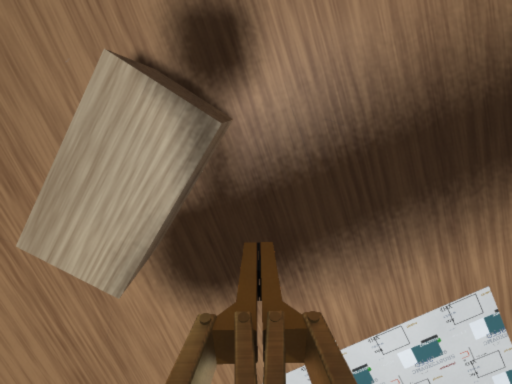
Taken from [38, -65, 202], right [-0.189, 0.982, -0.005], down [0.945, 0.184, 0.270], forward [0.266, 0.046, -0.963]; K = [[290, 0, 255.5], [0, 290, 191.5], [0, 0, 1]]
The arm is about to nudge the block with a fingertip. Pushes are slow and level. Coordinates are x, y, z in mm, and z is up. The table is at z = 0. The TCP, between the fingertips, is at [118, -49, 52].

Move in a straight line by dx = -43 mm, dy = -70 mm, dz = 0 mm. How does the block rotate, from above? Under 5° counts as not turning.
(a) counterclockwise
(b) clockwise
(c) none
a

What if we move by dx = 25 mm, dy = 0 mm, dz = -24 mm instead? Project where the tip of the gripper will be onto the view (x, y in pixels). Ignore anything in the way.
[251, 273]
